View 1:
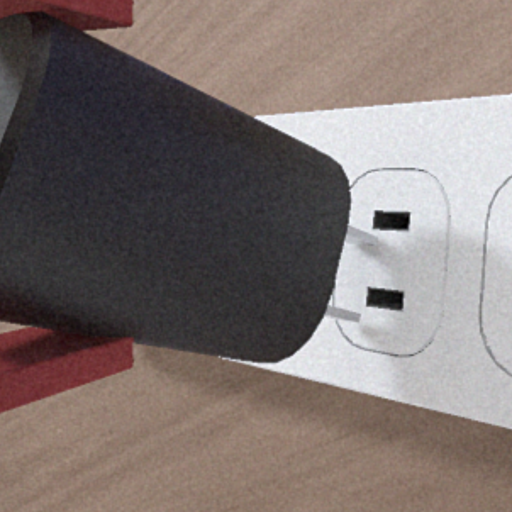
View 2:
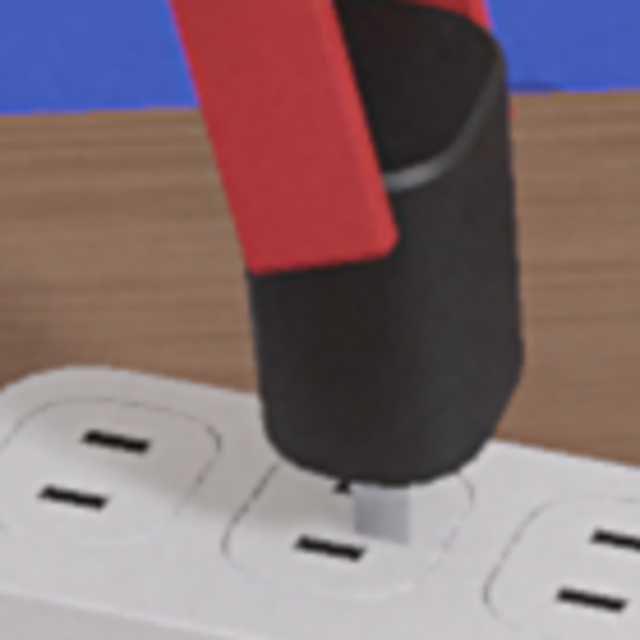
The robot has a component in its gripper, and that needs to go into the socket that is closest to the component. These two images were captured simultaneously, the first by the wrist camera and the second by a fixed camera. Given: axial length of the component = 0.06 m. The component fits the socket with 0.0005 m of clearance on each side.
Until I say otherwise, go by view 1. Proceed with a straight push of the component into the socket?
Not yet. Tilt the component's rear end 12 degrees down in the image, pivoting on its tip. Shift the component 3 mm up in the image and 5 mm toward the camera. Then slide it straight in.
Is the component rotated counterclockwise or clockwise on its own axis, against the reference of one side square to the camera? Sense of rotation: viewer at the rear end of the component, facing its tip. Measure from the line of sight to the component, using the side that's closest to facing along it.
Counterclockwise
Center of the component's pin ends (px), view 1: (356, 278)
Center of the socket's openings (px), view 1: (388, 259)
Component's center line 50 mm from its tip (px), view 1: (55, 180)
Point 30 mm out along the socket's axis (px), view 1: (234, 251)
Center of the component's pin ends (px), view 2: (403, 501)
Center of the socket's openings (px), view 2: (349, 519)
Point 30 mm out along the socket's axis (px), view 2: (347, 289)
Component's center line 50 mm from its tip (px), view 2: (374, 160)
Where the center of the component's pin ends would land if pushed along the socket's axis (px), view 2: (403, 512)
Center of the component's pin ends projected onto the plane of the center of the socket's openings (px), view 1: (363, 278)
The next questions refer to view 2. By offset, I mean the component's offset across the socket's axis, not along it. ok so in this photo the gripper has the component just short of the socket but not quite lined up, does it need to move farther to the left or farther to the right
farther to the left
